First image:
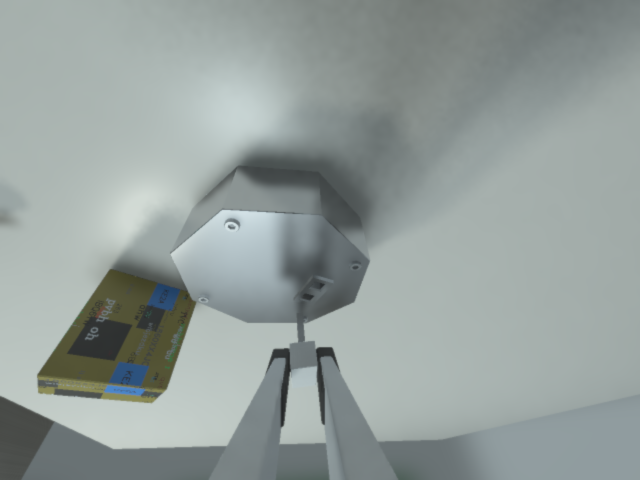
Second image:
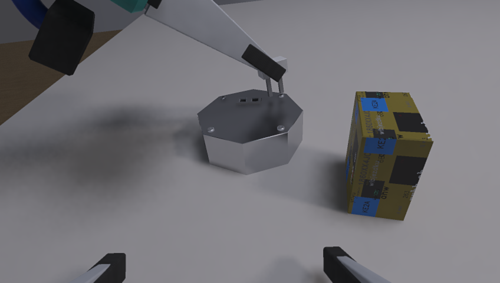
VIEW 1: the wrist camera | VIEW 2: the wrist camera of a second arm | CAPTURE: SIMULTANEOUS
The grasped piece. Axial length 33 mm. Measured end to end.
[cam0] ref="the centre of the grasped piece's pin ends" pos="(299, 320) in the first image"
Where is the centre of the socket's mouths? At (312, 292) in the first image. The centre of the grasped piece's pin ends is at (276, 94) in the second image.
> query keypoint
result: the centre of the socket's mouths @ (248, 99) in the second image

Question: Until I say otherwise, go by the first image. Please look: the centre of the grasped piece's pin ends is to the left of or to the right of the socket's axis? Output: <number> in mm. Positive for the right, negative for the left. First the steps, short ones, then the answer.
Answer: Tip at (299, 320), socket at (312, 292)
Gap along the axis ≈ 2.5 mm
Pushed straight in, it lands at (299, 316)
Its miss has a component of 13.0 px to the left
Scale that way ≈ 1.74 px/mm
Offset = 13.0 / 1.74 = 7.5 mm
Answer: -7.5
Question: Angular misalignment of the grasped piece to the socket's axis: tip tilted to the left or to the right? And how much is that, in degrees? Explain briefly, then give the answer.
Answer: Tip at (299, 320)
30 mm back along its center line: (303, 371)
If it were straight, that would be at (298, 373)
The difference has a component of 4.8 px to the right
At about 1.93 px/mm, that's 4.8 / 1.93 = 2.5 mm
Its rear end leans asin(2.5 / 30) = 5° that way, so its tip points to the left
Answer: 5° left
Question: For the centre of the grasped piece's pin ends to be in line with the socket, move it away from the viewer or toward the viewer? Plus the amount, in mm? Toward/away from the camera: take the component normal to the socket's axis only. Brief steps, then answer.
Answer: The first image: tip at (299, 320), socket at (312, 292)
The second image: tip at (276, 94), socket at (248, 99)
Let g be the gap along the axis, d the offset away from the first image's camera, and s the offset to the right in the first image
s ≈ -7.5 mm
In the first image it looks 16.2 mm out along the axis: 0.84 g + 0.55 d + 0.02 s = 16.2
In the second image it looks 27.0 mm across the axis (right is positive): 0.95 d - 0.31 s = 27.0
Solving: g = 2.5 mm, d = 26.0 mm
Answer: 26.0 mm toward
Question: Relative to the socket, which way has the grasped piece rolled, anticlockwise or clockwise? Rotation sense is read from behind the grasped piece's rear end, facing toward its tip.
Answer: anticlockwise
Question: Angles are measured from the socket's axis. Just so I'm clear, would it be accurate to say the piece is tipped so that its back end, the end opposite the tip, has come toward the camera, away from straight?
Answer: Yes
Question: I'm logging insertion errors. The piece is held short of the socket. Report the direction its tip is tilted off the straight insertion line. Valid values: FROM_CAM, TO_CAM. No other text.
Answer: FROM_CAM
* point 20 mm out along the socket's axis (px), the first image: (313, 327)
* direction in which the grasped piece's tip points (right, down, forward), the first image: [-0.14, -0.67, 0.73]
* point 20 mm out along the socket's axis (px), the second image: (246, 80)
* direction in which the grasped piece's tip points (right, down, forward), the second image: [0.19, 0.83, 0.53]
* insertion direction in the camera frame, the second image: [0.09, 0.81, 0.58]
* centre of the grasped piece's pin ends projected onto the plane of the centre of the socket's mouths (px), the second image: (276, 96)
